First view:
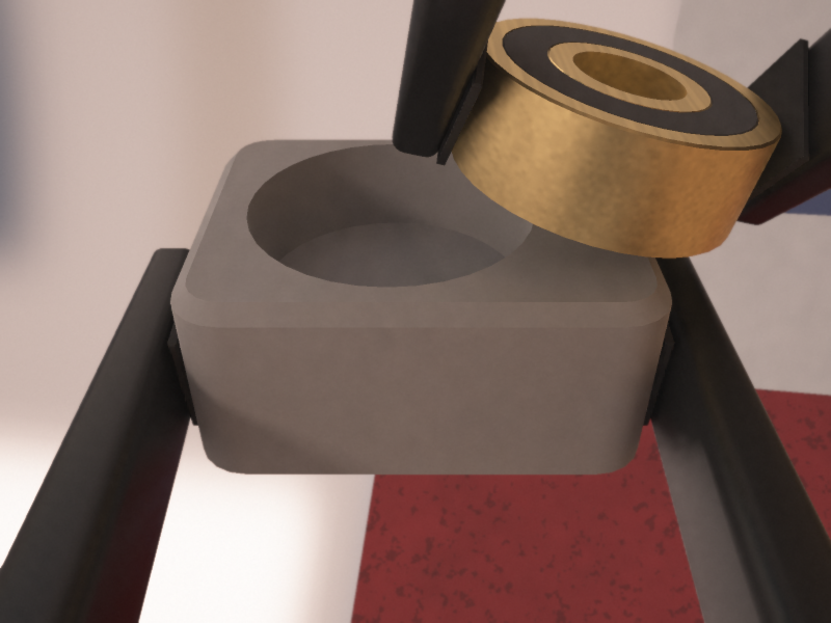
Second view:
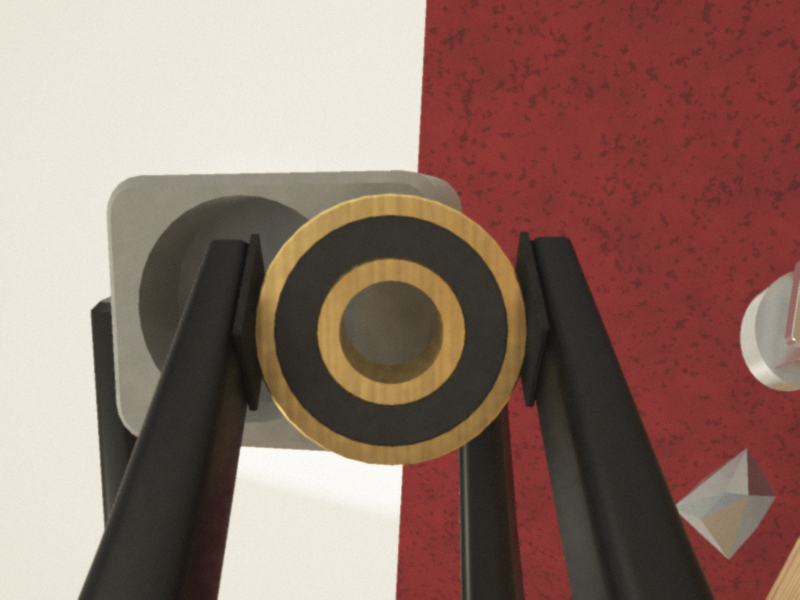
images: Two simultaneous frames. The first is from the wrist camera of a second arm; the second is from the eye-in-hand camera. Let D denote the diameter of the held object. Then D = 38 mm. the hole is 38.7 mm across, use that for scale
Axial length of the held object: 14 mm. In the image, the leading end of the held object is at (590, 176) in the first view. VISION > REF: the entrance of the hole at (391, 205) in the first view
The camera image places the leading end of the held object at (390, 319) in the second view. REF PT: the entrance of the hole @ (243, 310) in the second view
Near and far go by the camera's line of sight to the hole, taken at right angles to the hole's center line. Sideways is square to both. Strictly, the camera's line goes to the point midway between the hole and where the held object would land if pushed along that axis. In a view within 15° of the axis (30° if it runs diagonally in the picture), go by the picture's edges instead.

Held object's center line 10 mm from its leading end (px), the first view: (617, 105)
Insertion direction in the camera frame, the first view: [0.00, 0.80, 0.60]
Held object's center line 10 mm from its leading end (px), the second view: (391, 328)
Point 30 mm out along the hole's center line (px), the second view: (151, 340)
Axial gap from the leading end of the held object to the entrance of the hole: 4.5 mm
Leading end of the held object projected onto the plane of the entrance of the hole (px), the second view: (396, 315)
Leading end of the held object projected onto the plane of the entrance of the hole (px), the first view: (585, 206)
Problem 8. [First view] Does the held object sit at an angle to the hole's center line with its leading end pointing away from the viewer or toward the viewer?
Toward
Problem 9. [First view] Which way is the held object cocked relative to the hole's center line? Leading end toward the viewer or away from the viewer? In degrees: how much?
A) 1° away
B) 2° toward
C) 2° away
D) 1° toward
B
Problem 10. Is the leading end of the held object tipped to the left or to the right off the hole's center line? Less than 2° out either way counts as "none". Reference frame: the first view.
Left
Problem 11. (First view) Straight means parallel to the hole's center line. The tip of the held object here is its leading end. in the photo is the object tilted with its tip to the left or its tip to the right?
left
